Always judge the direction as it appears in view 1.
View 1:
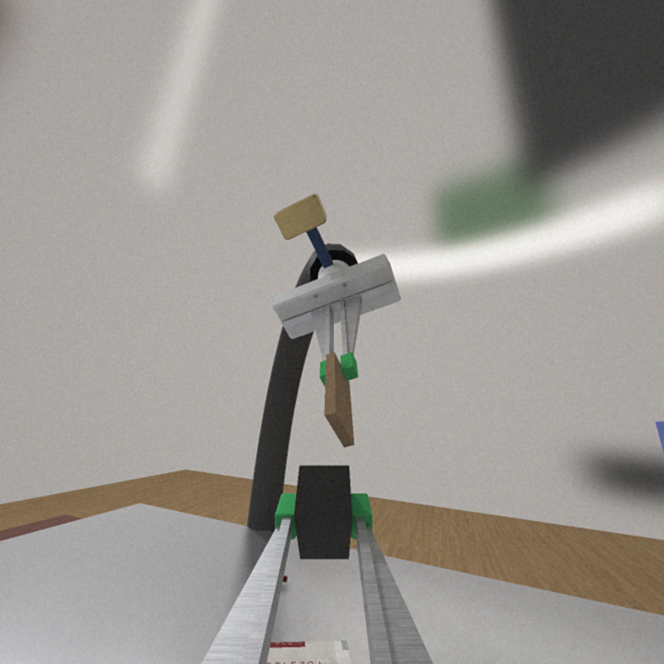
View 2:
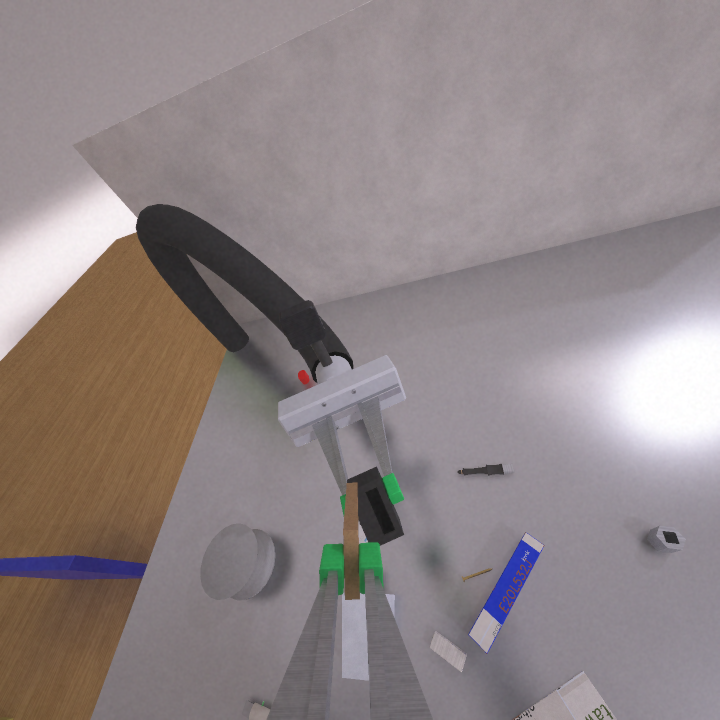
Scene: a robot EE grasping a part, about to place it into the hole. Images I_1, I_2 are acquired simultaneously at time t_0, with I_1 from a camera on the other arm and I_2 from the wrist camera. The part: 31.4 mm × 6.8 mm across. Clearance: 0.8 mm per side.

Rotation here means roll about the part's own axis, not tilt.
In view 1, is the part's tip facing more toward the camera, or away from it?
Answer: toward
